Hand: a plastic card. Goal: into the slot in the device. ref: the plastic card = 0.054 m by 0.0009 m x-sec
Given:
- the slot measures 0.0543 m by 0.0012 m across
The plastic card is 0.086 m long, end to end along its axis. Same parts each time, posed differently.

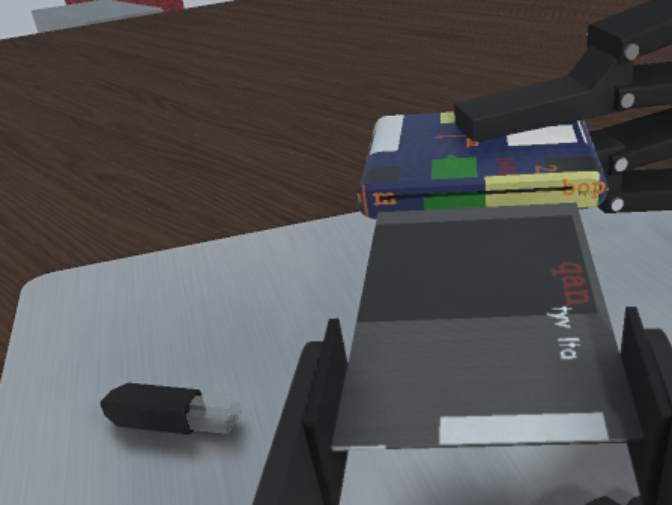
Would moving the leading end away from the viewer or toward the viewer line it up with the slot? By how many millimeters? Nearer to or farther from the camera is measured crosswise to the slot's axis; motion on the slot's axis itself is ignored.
0 mm
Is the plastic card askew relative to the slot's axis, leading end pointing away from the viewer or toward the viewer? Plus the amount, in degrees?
0°
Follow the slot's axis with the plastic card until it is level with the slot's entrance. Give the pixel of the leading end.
(475, 193)

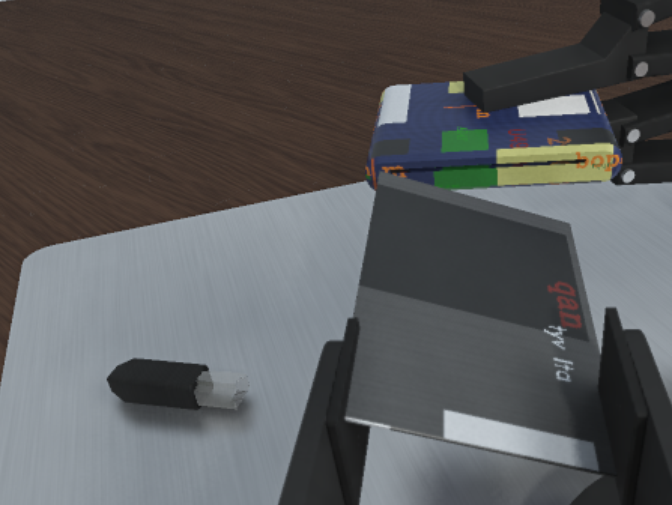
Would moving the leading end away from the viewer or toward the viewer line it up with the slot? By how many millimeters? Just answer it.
Toward, 4 mm
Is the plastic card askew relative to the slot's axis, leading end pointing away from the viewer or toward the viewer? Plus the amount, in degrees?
0°
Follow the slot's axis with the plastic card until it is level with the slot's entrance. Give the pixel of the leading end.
(475, 180)
